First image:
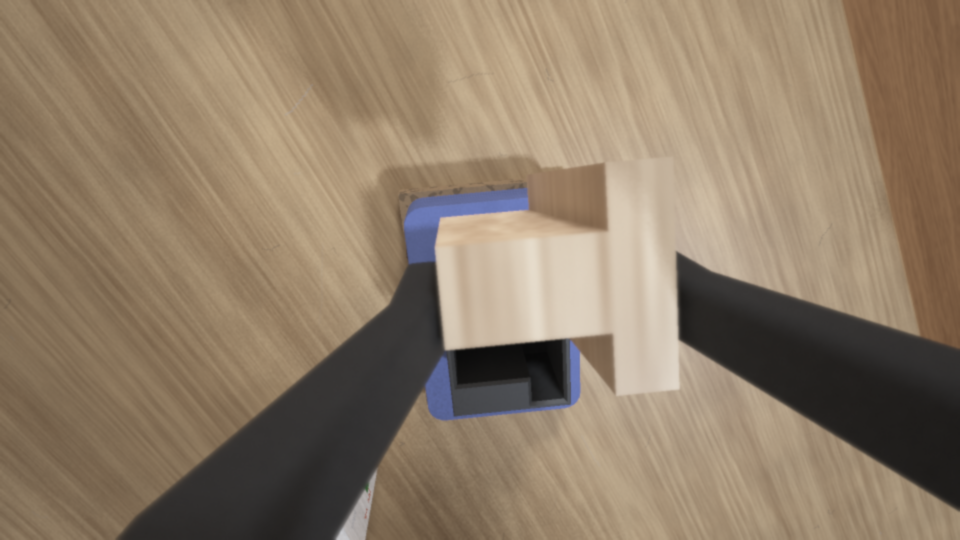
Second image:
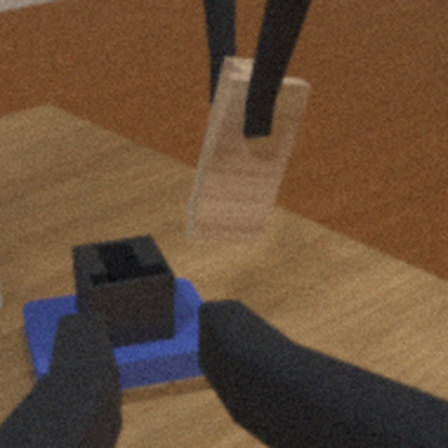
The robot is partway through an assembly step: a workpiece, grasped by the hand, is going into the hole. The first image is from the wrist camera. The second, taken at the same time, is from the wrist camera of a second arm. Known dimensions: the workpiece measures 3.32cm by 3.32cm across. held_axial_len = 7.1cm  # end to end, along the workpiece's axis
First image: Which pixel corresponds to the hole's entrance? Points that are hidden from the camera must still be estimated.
[509, 359]
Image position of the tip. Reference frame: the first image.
[504, 239]
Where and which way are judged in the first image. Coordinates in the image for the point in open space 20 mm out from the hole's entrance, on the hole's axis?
[517, 395]
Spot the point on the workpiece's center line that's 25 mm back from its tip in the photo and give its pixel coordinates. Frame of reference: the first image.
[516, 249]
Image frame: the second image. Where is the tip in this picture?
[212, 226]
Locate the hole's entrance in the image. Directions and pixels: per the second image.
[121, 259]
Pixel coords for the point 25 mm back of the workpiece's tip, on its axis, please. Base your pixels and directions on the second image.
[226, 175]
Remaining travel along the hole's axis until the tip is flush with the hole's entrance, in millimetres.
9.8 mm
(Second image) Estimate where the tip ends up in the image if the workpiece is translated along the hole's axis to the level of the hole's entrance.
[211, 245]
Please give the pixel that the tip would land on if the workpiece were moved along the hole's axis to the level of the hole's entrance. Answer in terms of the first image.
[500, 229]
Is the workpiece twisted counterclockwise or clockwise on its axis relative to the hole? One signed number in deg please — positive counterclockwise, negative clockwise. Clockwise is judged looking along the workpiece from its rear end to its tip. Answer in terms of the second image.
0
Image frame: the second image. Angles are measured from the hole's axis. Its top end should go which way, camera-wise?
Toward the camera.
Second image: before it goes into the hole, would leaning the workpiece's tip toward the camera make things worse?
yes
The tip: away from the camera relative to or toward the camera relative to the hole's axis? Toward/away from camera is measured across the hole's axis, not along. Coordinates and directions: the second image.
away
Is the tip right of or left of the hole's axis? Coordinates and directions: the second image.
right
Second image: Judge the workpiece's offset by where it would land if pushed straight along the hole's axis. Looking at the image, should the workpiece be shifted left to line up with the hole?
Yes
